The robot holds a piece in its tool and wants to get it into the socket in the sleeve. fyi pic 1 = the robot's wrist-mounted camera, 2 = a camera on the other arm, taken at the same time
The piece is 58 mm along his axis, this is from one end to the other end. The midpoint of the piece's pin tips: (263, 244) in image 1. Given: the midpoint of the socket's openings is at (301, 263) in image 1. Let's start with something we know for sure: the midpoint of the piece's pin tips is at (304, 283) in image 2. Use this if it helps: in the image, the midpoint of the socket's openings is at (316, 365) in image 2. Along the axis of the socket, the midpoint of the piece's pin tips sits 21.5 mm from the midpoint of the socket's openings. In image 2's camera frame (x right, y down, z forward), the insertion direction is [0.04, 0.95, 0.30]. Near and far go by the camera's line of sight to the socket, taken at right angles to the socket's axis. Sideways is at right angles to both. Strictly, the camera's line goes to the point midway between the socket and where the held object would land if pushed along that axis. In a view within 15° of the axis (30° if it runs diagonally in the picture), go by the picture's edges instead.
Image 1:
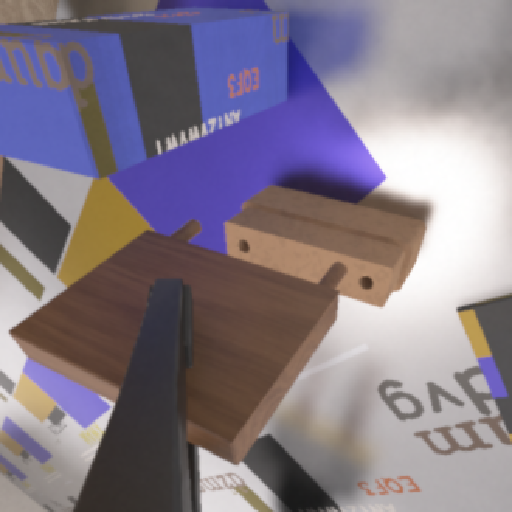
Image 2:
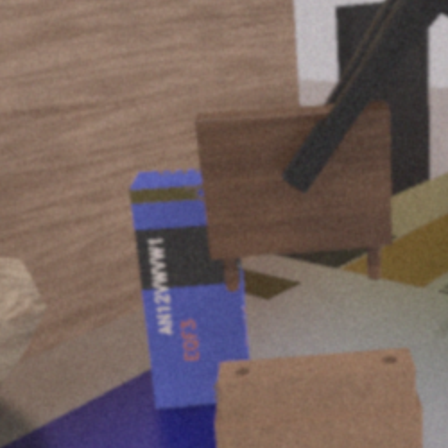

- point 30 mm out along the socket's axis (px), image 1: (255, 310)
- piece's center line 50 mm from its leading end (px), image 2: (294, 137)
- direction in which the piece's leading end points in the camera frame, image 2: [0.04, 0.92, 0.39]
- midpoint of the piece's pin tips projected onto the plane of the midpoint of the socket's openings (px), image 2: (307, 343)
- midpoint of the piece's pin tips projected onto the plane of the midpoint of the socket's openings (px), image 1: (298, 215)
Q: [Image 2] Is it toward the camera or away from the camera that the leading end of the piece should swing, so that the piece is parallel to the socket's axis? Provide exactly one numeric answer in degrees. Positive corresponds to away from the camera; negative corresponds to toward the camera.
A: -6
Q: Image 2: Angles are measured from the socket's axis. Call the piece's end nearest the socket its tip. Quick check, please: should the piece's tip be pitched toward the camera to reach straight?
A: Yes
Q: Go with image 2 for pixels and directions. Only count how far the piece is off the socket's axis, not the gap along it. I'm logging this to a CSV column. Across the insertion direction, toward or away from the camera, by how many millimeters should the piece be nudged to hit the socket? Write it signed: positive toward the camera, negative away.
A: 16.2
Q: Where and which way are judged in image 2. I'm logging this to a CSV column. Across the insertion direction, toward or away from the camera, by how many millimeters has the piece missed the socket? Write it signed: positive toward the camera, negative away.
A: -16.2
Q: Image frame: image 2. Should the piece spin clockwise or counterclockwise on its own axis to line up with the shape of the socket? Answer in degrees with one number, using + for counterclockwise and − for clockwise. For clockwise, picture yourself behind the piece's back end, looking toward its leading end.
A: 0
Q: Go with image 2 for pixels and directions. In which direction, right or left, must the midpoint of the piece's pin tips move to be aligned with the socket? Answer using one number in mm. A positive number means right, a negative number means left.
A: 2.4
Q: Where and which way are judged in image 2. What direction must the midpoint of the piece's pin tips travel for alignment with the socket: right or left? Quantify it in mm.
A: right, 2.4 mm
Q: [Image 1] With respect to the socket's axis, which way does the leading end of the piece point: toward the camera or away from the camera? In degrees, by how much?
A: toward, 5°
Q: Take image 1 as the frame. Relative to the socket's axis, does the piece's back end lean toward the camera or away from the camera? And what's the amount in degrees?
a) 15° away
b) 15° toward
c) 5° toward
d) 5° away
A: d
